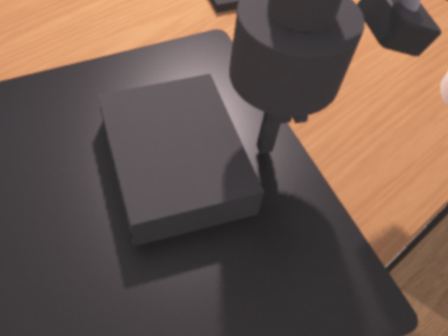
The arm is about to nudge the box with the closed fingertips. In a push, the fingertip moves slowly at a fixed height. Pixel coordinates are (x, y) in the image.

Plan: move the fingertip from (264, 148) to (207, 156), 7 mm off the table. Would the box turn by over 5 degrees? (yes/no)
no
